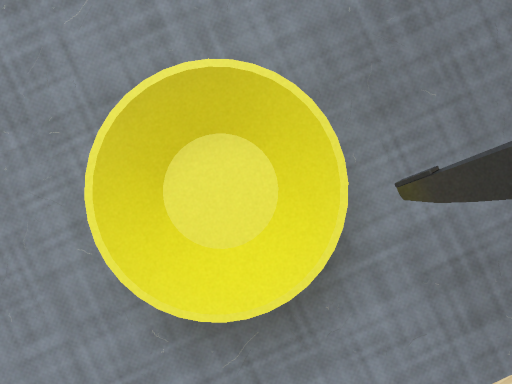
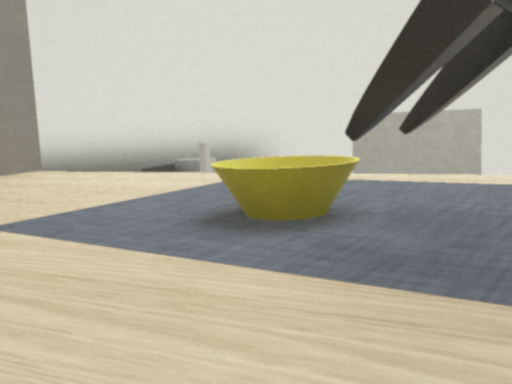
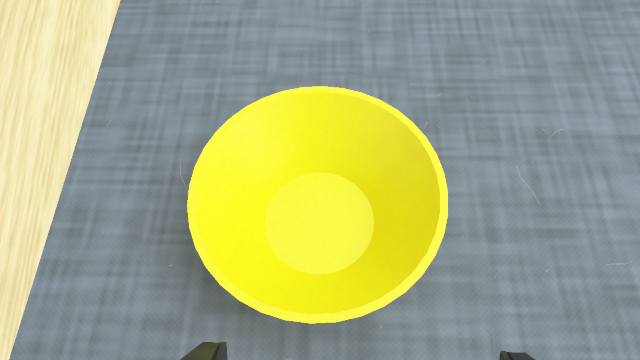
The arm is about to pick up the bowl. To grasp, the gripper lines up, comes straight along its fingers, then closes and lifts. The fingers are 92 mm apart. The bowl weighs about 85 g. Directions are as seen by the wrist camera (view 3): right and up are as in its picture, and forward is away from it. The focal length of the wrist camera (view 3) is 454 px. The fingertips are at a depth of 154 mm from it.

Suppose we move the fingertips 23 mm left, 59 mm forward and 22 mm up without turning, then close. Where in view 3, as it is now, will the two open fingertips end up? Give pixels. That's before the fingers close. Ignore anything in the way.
[203, 256] and [399, 262]

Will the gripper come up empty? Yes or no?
Yes

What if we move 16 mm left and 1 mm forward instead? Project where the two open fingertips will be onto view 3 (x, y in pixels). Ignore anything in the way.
[180, 349] and [449, 358]

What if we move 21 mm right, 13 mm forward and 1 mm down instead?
[291, 339] and [543, 347]

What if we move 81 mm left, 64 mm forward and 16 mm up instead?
[87, 267] and [276, 272]
